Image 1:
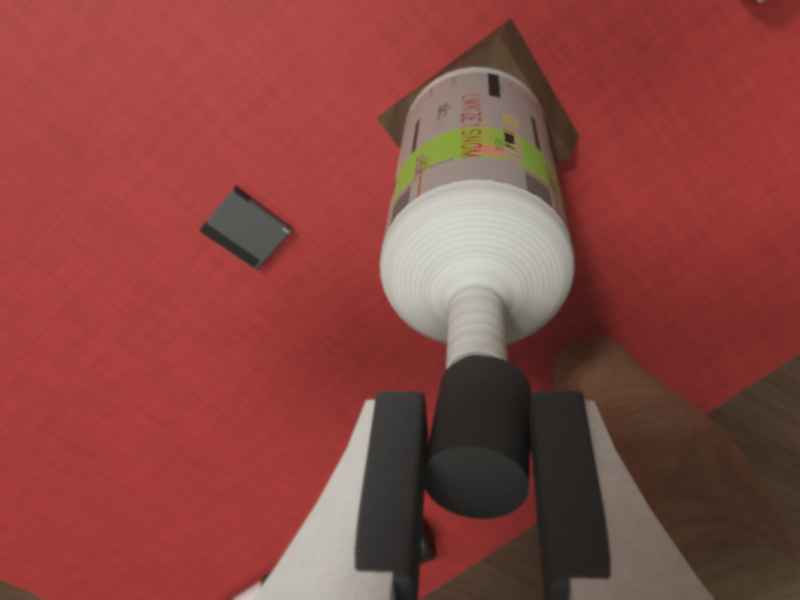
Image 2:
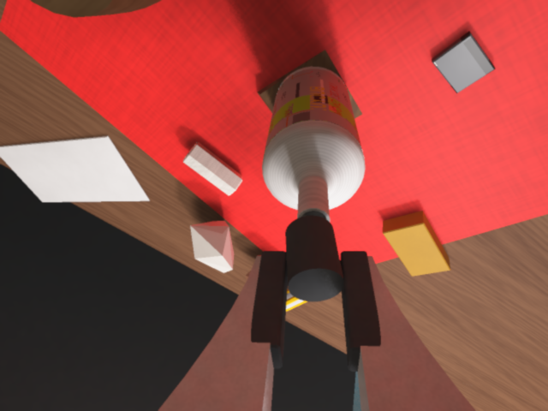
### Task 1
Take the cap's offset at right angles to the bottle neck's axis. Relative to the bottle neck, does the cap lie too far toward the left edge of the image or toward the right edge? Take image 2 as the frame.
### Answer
It lies too far toward the left edge.
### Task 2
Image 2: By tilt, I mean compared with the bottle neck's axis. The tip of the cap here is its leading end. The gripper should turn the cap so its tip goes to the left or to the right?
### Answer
So the tip goes to the right.
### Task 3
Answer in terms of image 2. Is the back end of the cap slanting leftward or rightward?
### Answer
It slants rightward.
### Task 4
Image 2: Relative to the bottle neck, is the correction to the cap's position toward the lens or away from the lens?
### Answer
Toward the lens
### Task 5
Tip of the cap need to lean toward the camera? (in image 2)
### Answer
No
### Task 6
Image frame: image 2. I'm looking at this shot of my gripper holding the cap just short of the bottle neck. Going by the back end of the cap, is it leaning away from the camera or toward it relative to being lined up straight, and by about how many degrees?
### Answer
Away from the camera, 4°
